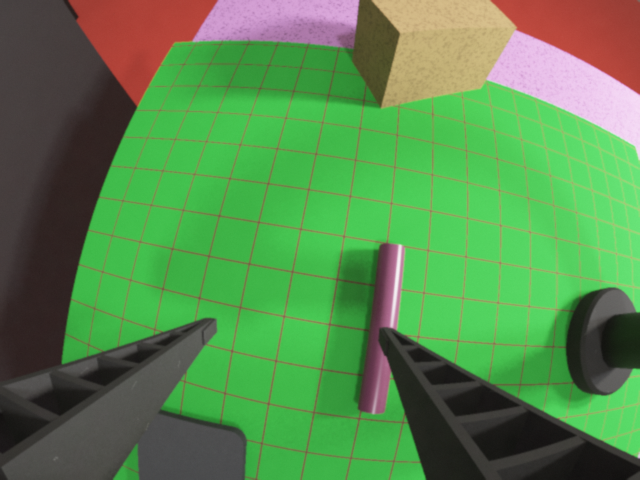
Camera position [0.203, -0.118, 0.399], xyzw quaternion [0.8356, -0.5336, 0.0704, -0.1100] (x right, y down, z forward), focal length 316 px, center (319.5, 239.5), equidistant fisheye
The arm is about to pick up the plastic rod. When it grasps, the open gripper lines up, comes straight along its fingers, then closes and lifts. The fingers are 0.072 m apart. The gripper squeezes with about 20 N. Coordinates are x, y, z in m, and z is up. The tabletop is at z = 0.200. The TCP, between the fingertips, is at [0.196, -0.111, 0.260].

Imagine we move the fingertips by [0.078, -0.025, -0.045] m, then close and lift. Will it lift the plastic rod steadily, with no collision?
No.

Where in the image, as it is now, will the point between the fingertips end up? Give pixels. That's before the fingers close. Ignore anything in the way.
[393, 228]

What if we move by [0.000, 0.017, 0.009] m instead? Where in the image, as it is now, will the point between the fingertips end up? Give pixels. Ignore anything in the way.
[257, 313]

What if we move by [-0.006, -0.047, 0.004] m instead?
[388, 387]

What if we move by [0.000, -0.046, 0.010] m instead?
[395, 376]

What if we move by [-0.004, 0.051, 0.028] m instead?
[167, 279]

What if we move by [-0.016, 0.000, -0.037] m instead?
[289, 355]

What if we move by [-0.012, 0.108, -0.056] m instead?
[155, 269]

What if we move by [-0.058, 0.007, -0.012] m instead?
[236, 426]

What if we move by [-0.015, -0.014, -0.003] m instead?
[311, 374]
